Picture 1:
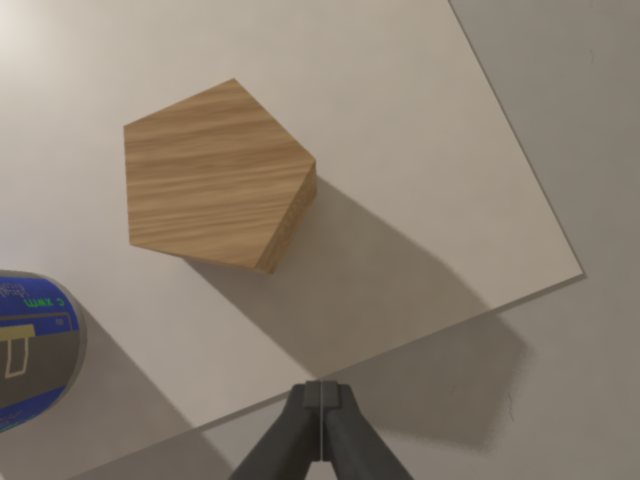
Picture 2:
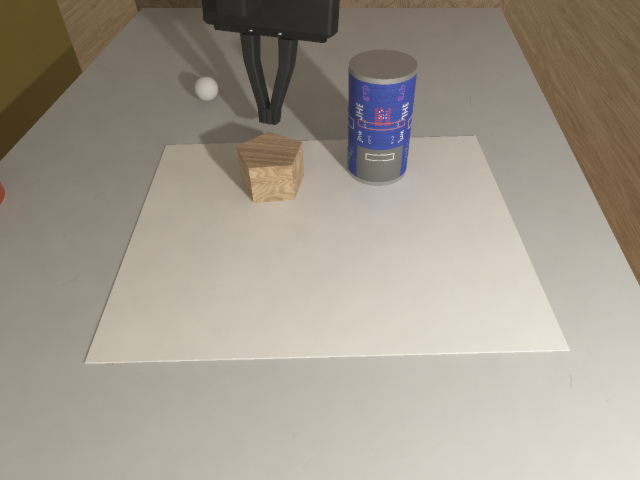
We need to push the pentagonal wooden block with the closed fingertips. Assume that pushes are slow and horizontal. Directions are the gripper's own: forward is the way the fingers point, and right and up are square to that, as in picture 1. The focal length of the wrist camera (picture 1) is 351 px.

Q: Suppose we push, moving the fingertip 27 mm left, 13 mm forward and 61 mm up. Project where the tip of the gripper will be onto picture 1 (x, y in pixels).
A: (251, 236)

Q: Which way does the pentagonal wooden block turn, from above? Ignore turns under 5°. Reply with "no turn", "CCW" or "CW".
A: no turn
